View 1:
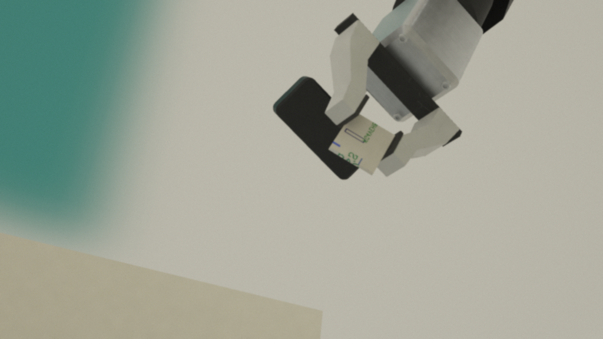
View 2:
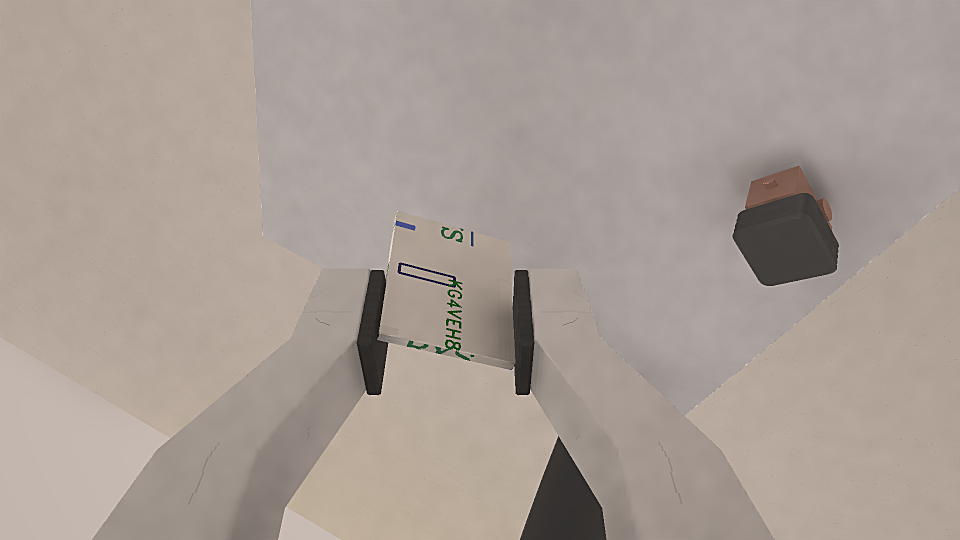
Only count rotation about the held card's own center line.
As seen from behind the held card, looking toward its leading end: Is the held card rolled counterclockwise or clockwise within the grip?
clockwise
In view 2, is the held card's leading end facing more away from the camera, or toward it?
away
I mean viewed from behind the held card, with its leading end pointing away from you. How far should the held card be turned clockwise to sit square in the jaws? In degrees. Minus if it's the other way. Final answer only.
-20
